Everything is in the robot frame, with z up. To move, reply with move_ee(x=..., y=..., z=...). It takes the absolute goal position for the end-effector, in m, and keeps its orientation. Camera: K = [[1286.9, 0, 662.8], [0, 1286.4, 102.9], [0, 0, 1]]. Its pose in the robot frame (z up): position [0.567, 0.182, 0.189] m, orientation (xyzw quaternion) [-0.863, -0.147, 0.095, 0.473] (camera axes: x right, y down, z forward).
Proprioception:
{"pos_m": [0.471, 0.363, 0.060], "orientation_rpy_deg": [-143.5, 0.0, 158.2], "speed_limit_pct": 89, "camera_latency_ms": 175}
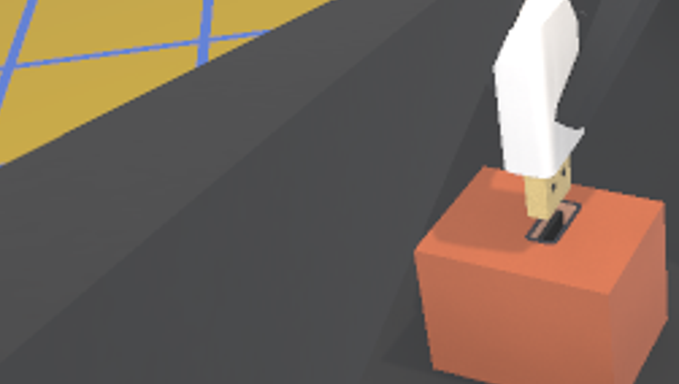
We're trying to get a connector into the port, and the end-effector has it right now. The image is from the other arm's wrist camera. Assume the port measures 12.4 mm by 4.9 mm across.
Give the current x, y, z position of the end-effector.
[0.471, 0.363, 0.060]

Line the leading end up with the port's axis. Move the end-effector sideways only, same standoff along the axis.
move_ee(x=0.471, y=0.365, z=0.060)

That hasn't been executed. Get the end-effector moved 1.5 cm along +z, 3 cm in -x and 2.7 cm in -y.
move_ee(x=0.441, y=0.336, z=0.075)

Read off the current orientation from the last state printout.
[-143.5, 0.0, 158.2]
